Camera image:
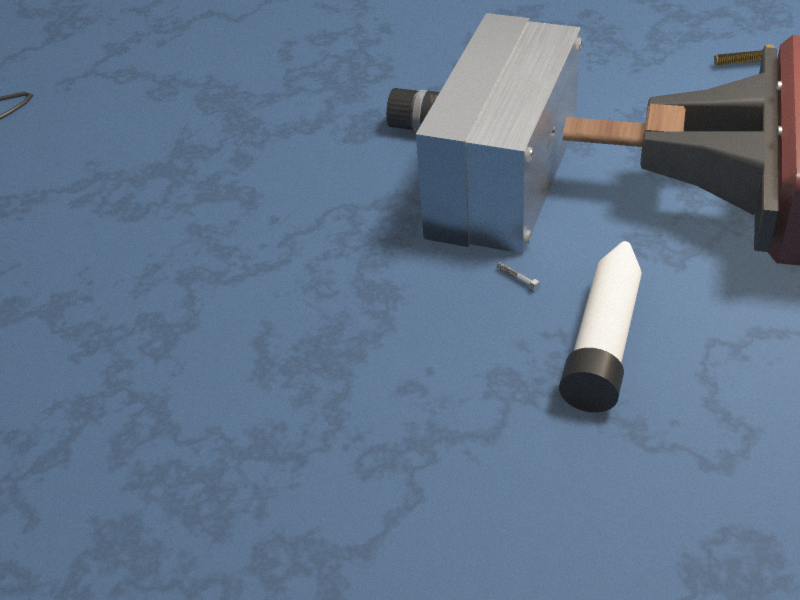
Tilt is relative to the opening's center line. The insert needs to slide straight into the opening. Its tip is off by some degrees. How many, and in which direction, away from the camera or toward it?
5 degrees, toward the camera.

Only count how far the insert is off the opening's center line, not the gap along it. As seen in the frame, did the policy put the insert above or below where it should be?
Above

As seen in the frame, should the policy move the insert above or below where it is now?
Below

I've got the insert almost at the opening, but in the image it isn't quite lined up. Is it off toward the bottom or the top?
top

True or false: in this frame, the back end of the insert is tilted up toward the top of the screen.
True
